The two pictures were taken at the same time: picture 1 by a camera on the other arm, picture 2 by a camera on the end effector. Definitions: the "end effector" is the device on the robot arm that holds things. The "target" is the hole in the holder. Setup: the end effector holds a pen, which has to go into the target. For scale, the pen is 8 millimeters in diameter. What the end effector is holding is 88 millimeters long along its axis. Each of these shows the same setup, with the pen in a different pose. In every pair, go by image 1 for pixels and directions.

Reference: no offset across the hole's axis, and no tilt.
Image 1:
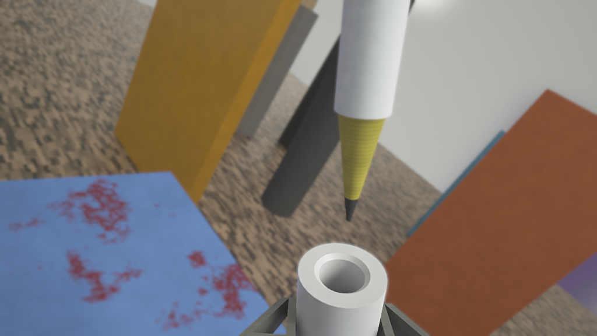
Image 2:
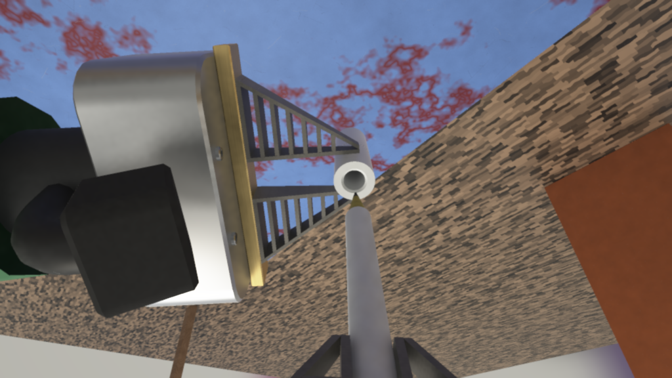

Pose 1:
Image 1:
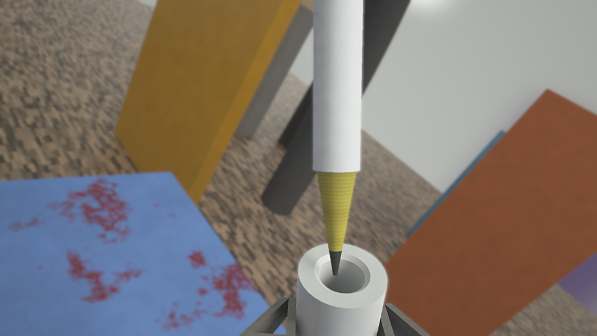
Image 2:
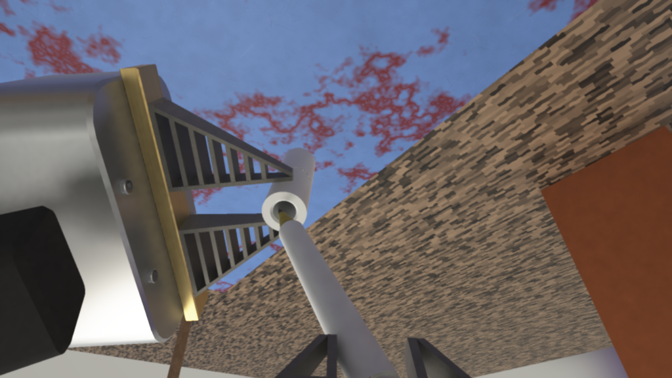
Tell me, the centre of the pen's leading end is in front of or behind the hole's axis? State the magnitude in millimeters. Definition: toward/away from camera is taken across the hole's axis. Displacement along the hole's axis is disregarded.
in front, 1.7 mm

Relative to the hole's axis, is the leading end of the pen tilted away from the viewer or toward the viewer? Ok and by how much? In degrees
toward, 20°

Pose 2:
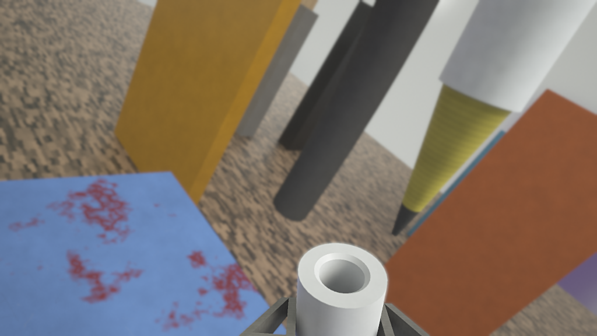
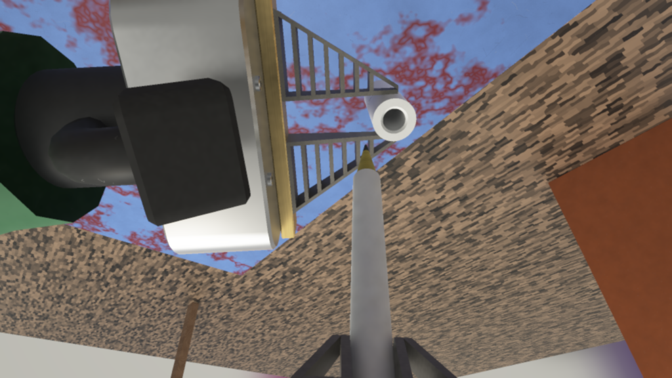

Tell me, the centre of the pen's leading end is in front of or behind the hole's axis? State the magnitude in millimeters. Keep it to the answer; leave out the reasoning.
in front, 10.6 mm

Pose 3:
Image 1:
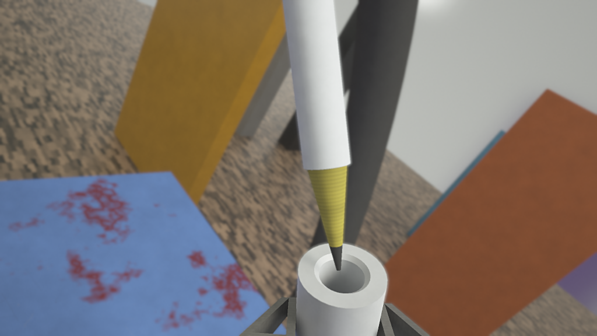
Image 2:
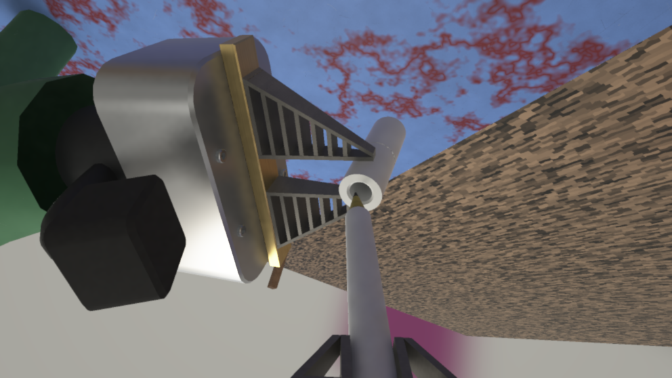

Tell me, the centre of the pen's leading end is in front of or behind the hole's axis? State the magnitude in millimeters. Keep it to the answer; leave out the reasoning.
in front, 1.4 mm

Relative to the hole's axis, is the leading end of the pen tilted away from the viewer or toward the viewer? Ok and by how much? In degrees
toward, 16°
